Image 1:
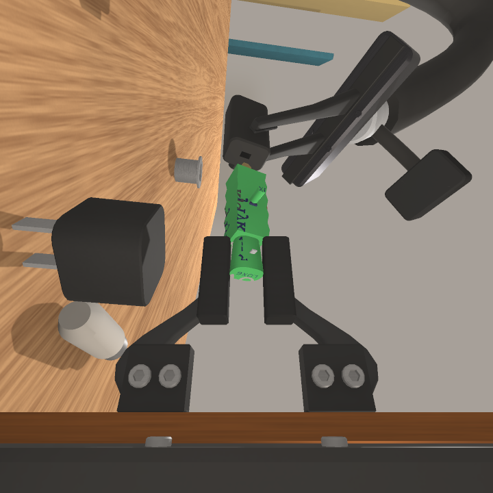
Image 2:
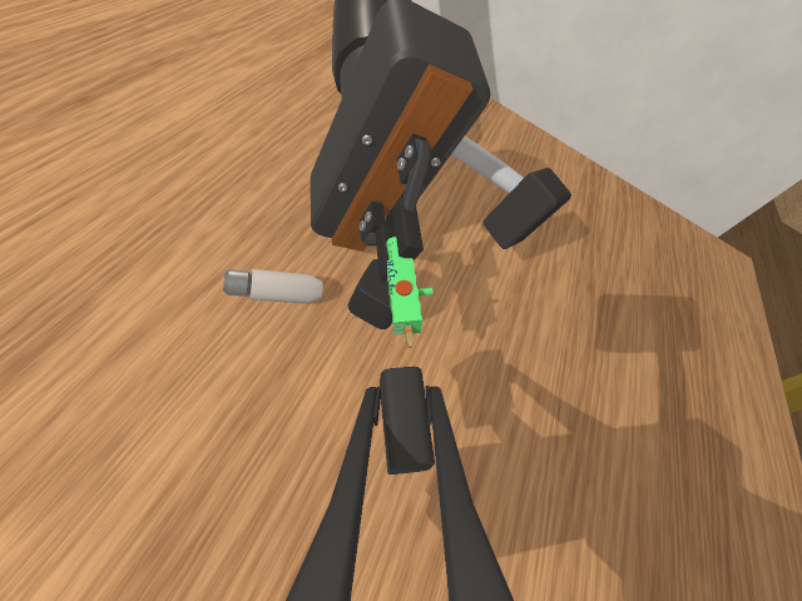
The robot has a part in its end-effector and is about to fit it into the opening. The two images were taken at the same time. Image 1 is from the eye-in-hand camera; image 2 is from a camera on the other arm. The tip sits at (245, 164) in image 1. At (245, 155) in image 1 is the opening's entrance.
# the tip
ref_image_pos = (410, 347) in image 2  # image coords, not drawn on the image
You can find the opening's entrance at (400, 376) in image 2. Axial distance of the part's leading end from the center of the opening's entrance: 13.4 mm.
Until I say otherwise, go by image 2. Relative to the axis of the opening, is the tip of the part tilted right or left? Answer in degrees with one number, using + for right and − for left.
0
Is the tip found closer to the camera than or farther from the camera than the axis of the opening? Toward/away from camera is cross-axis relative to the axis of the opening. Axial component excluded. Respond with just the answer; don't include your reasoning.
farther
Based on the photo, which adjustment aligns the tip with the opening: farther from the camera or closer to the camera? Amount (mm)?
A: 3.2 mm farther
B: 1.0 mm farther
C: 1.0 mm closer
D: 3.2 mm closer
D
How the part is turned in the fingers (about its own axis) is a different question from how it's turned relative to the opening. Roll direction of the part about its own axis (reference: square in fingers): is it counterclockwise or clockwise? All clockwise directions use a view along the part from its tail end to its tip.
clockwise
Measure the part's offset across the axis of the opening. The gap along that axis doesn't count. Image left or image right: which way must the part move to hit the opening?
Image left
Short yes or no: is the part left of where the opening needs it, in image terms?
No
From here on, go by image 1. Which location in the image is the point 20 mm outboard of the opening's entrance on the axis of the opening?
(245, 185)
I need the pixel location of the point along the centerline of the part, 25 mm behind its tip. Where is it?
(245, 208)
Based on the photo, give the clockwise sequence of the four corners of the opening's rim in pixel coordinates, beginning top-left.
(241, 151), (251, 154), (248, 159), (239, 156)
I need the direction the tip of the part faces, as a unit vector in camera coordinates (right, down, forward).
[-0.01, -0.85, 0.53]
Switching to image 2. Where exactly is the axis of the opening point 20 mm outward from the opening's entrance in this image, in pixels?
(395, 331)
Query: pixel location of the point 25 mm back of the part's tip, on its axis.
(403, 295)
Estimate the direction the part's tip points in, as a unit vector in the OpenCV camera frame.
[0.11, 0.87, -0.48]
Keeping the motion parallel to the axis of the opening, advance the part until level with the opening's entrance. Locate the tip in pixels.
(414, 377)
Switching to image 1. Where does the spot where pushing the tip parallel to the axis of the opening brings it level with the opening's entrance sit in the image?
(245, 144)
